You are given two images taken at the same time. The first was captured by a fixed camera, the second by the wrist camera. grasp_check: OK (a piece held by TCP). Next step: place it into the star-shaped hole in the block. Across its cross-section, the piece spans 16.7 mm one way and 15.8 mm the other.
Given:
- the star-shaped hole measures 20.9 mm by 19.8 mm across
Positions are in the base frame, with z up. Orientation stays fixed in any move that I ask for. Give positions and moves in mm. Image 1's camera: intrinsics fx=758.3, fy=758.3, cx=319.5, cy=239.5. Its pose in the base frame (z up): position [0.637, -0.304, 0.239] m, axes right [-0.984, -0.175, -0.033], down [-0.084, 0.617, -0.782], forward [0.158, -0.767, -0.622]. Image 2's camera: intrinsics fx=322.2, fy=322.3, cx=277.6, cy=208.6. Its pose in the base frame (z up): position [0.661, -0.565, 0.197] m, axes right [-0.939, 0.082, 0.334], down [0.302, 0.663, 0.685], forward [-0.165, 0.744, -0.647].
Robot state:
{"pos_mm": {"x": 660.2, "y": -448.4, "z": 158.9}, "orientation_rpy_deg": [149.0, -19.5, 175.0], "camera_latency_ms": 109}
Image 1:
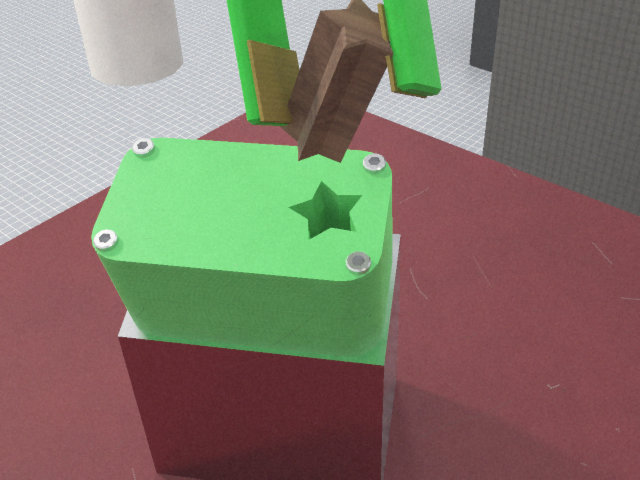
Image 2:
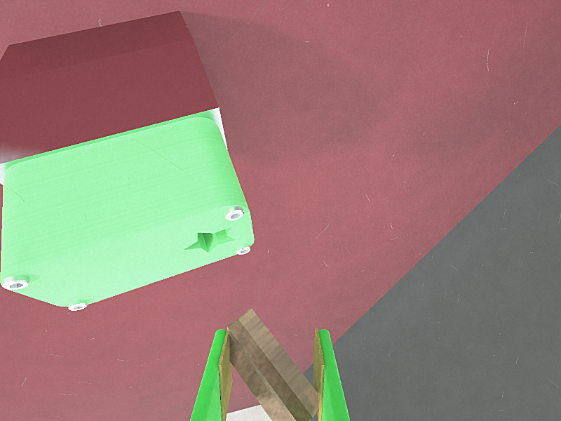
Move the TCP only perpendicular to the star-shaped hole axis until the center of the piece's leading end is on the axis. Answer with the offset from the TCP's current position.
{"x": -0.3, "y": -3.4, "z": 0.9}
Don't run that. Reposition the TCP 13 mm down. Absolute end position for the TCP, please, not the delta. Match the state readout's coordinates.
{"x": 660.2, "y": -448.4, "z": 145.9}
